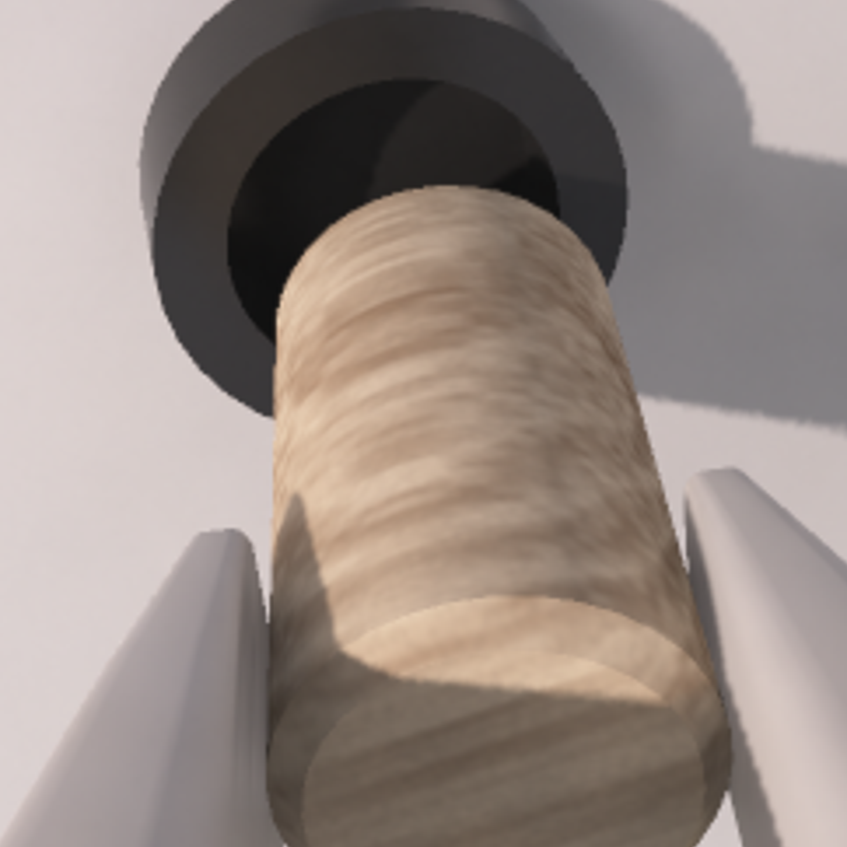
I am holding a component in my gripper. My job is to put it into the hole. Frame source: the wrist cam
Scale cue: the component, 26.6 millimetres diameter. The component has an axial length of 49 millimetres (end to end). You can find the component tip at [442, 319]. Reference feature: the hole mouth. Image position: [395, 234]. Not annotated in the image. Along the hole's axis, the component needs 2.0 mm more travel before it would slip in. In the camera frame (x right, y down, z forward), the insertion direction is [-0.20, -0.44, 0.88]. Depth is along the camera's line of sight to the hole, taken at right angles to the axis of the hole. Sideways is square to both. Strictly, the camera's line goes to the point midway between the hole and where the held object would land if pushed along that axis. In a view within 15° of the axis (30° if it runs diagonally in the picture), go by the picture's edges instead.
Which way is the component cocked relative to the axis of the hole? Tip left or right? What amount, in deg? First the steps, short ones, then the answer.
Tip at [442, 319]
30 mm back along its center line: [474, 570]
If it were straight, that would be at [546, 555]
The difference has a component of 72.6 px left
At about 15.31 px/mm, that's 72.6 / 15.31 = 4.7 mm
Its back end leans asin(4.7 / 30) = 9° that way, so its tip points right
Answer: 9 deg right
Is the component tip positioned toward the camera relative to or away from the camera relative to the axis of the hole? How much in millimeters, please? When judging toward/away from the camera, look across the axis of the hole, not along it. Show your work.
Tip at [442, 319], hole at [395, 234]
Gap along the axis ≈ 2.0 mm
Pushed straight in, it lands at [437, 306]
Its miss has a component of 82.7 px away from the camera
Scale that way ≈ 10.6 px/mm
Offset = 82.7 / 10.6 = 7.8 mm
Answer: 7.8 mm away
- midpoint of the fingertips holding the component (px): [476, 586]
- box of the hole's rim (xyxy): [227, 79, 559, 377]
